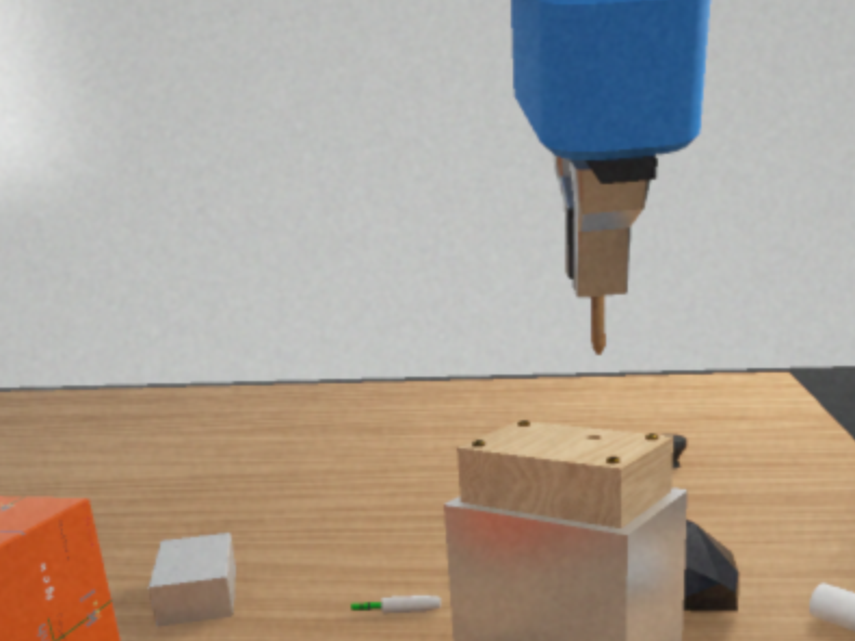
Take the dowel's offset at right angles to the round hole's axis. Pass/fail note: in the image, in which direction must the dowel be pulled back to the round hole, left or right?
Left

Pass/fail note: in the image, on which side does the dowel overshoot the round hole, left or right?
Right

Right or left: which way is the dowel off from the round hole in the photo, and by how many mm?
Right, 1.9 mm

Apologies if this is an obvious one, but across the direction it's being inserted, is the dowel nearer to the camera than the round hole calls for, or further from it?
nearer

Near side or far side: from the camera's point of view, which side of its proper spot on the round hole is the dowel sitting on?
Near side

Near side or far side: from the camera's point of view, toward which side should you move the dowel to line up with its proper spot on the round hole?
Far side
